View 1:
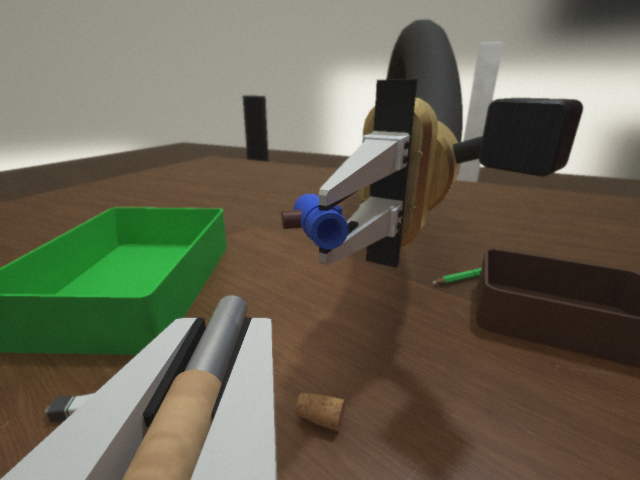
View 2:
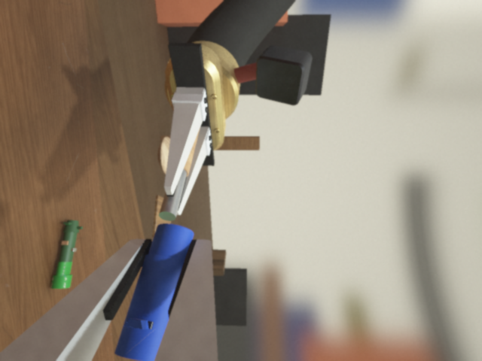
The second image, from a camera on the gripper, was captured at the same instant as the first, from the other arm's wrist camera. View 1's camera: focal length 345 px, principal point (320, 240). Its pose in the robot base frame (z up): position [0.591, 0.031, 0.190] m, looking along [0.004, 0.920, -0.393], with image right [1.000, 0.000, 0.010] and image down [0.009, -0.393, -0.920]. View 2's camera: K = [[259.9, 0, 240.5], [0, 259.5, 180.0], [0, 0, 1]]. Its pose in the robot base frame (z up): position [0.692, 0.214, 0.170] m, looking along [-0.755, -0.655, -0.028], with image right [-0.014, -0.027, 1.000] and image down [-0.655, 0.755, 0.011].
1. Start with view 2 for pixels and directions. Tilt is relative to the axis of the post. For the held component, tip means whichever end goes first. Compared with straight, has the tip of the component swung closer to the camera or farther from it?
closer
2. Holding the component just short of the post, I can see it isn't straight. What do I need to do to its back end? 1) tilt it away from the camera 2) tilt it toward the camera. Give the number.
2
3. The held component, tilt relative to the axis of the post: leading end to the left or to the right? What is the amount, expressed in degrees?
Right, 2°
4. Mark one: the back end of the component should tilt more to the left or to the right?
right
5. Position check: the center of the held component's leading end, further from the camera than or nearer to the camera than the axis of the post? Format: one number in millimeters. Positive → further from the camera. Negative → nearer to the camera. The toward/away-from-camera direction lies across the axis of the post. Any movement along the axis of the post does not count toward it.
-37.8
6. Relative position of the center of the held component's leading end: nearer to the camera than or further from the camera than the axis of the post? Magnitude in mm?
Nearer, 37.8 mm
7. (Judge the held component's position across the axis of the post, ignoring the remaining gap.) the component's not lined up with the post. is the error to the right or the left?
to the right
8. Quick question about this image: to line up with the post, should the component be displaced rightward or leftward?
It should be displaced leftward.
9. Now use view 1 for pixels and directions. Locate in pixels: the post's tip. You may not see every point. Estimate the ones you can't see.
(232, 308)
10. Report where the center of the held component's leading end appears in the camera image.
(329, 231)
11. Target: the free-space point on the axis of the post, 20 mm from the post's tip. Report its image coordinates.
(244, 280)
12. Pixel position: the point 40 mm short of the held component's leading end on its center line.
(311, 212)
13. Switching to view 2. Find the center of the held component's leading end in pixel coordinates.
(175, 229)
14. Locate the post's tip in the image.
(167, 216)
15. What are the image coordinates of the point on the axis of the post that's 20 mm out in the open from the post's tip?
(158, 247)
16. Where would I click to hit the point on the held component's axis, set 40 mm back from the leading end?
(145, 338)
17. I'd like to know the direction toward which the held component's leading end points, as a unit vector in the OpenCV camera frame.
[0.15, -0.87, 0.47]
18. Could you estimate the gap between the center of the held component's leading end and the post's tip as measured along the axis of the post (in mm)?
28.0 mm
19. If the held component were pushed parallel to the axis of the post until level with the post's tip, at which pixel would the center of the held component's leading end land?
(187, 180)
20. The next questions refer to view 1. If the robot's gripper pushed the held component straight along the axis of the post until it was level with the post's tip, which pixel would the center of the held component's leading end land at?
(332, 261)
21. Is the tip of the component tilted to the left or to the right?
The tip is tilted to the right.
